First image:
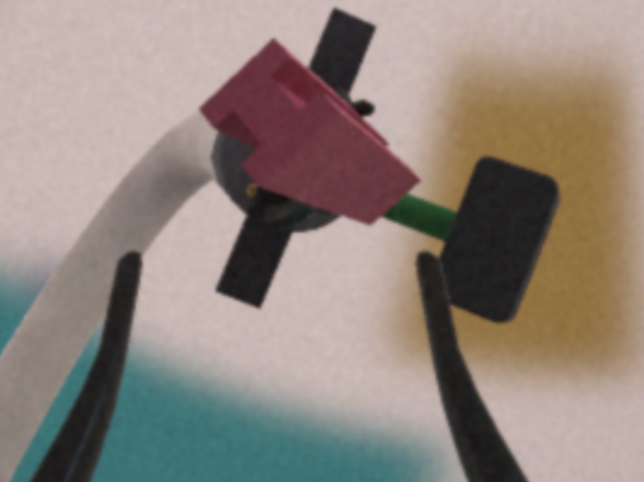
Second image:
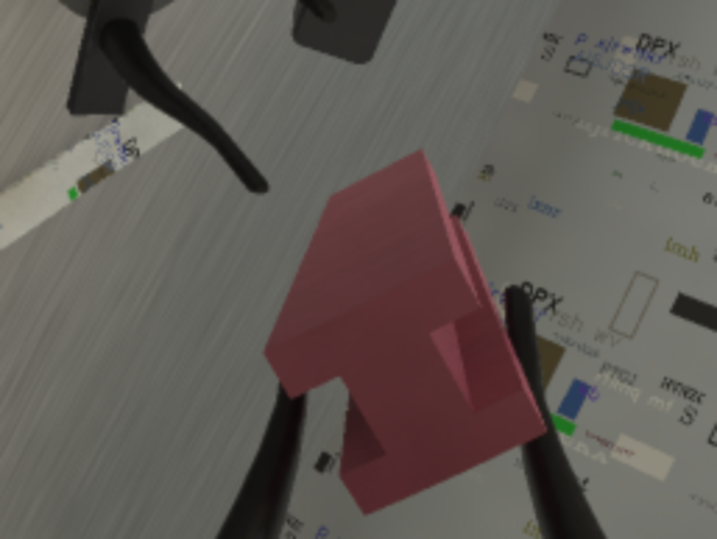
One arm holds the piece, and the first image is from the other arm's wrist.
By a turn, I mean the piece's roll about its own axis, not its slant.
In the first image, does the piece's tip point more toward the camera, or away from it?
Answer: Toward
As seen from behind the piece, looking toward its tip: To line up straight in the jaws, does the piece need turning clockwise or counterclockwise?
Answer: Clockwise
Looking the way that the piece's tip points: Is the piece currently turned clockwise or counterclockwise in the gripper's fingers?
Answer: Counterclockwise
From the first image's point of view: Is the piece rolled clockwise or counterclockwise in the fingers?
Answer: Clockwise
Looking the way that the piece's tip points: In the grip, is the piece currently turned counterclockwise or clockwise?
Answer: Counterclockwise
